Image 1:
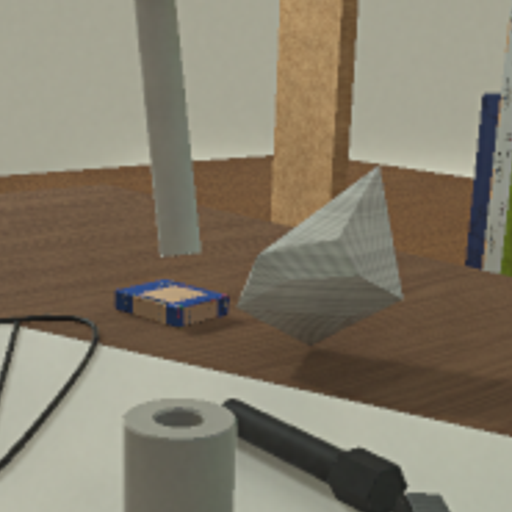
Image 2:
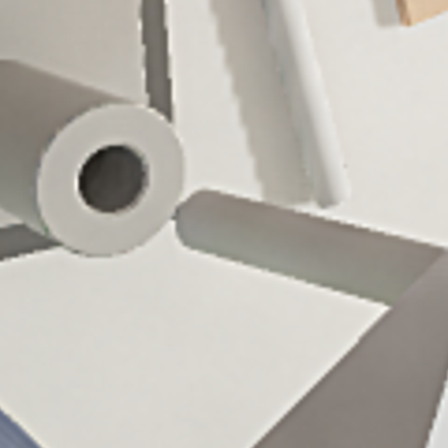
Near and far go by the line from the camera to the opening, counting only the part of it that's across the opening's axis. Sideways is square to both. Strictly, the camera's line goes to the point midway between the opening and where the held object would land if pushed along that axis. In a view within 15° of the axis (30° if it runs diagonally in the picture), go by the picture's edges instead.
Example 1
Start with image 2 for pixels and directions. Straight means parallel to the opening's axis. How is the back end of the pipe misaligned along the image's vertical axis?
Tilted up

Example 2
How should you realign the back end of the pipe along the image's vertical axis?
Tilt it down

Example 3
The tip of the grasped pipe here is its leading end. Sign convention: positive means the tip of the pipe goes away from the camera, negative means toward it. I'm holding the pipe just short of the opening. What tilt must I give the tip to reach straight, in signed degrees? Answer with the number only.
13.2

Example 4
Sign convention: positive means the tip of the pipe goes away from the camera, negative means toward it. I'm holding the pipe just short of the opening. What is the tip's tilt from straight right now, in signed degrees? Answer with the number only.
-13.2

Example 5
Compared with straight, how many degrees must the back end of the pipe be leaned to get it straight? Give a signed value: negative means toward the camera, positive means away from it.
-13.2°
